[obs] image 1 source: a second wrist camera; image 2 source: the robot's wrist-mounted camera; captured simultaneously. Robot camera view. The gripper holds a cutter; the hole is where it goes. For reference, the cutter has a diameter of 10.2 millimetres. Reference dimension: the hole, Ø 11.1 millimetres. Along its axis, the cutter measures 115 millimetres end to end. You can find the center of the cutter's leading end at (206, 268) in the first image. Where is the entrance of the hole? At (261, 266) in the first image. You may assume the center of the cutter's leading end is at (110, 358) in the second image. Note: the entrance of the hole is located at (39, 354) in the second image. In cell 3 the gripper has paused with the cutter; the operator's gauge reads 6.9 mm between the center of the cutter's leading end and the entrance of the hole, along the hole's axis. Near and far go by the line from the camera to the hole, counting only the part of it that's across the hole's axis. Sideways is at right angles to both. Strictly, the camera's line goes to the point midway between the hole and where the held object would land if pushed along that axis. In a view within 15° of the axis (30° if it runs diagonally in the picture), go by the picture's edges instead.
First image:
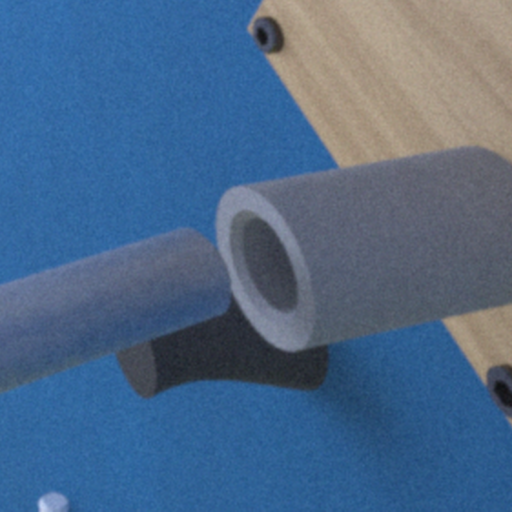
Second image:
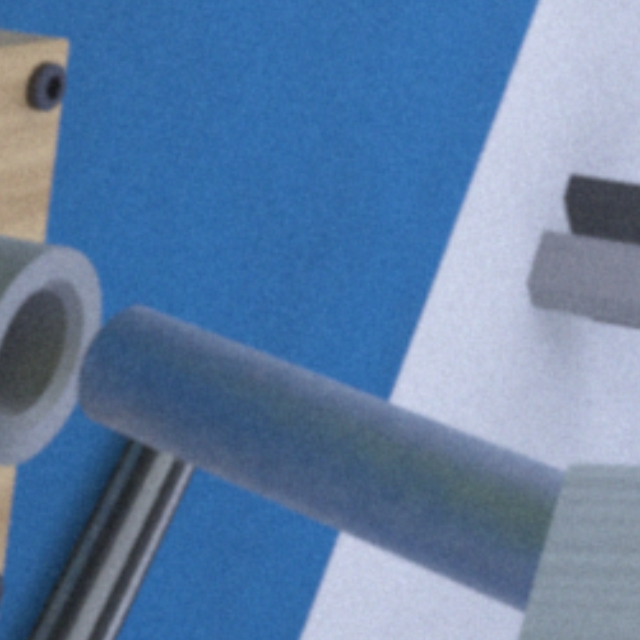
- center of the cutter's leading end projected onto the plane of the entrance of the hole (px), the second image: (48, 345)
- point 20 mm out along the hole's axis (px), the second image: (229, 396)
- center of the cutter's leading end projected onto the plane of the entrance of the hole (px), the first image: (255, 259)

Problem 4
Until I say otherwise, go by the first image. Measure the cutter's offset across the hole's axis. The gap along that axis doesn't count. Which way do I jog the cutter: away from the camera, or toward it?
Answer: toward

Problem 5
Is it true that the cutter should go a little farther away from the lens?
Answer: No
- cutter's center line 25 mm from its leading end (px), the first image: (35, 326)

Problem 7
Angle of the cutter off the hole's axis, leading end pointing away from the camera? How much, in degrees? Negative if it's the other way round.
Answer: 7.6

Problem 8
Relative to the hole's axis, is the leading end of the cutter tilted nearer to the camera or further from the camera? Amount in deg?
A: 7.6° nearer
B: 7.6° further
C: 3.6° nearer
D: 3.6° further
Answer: B
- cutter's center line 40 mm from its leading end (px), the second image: (487, 516)
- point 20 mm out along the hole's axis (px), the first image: (114, 295)
